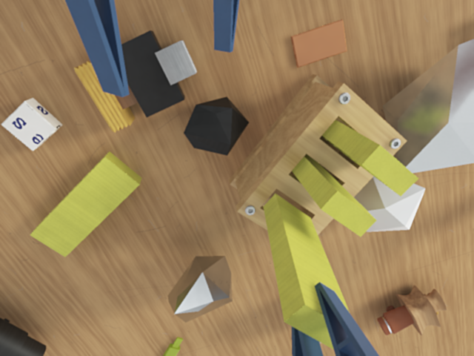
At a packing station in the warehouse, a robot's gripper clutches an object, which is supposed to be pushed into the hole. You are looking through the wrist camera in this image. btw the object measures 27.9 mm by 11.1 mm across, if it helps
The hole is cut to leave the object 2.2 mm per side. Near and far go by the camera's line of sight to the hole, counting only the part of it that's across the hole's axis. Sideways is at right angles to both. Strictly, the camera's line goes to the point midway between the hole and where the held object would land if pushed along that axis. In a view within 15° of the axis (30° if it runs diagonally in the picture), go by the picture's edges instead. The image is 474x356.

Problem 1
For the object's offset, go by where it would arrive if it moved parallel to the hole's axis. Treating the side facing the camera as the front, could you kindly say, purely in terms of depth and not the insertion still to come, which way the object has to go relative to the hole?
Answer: Toward the back

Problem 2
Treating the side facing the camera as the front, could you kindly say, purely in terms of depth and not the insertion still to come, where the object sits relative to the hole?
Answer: In front of it

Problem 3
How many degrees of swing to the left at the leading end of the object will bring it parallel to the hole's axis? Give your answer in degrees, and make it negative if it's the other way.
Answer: +7

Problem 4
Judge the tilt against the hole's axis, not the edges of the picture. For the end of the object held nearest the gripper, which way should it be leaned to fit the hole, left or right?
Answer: right

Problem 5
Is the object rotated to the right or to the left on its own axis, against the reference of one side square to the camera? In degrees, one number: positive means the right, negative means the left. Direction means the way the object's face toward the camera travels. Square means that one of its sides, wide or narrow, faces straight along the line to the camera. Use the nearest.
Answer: -34

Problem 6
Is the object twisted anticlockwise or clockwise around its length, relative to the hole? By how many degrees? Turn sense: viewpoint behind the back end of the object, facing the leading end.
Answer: 0°

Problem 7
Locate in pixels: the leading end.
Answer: [287, 212]

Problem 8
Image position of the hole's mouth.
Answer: [288, 211]

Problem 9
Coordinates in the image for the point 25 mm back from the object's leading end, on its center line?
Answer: [294, 237]

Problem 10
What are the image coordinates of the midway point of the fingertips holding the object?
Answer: [312, 298]

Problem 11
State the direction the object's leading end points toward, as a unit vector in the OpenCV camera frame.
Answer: [0.00, -0.45, 0.90]

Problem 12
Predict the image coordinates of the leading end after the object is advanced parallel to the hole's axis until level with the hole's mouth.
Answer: [285, 209]
